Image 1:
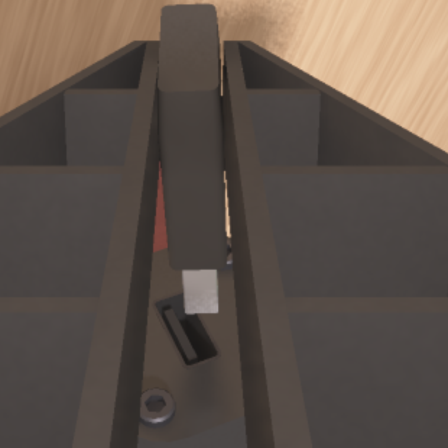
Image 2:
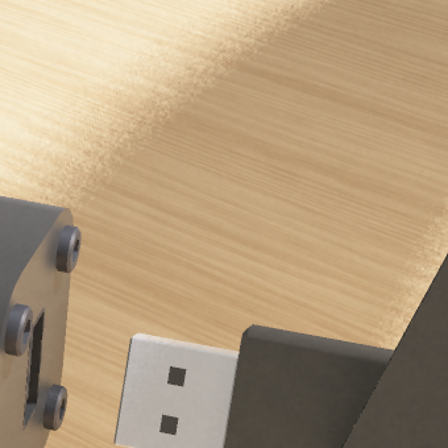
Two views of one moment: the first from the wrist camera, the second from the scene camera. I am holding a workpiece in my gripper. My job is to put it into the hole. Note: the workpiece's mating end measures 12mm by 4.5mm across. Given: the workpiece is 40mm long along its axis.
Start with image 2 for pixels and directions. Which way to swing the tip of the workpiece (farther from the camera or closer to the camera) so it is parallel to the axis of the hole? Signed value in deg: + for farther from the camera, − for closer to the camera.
1
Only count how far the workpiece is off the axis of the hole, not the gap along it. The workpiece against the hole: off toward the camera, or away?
toward the camera
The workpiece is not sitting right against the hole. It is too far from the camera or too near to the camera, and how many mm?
Too near to the camera, by 2.4 mm.
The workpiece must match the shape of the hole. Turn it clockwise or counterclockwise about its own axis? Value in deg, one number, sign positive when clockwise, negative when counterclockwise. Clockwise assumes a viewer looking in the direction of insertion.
-23
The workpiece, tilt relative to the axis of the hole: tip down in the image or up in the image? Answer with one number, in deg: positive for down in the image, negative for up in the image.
1
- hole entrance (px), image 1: [185, 328]
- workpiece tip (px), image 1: [201, 279]
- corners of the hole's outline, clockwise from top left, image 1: [154, 302], [184, 292], [219, 355], [186, 367]
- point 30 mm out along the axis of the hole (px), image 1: [180, 176]
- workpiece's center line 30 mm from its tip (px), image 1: [192, 112]
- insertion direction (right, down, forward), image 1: [0.02, 0.78, 0.62]
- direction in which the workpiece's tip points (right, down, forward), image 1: [0.04, 0.78, 0.63]
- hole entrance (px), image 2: [33, 369]
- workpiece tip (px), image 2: [124, 388]
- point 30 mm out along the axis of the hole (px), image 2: [297, 424]
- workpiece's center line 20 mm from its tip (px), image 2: [305, 422]
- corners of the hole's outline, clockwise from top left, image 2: [43, 310], [36, 405], [23, 427], [31, 331]
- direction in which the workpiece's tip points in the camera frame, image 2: [-0.97, -0.15, 0.19]
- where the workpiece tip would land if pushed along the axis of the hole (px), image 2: [29, 368]
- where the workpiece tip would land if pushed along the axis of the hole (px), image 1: [202, 330]
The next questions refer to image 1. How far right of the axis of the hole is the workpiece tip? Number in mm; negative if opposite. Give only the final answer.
2.4
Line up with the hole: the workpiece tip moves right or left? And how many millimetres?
left, 2.4 mm
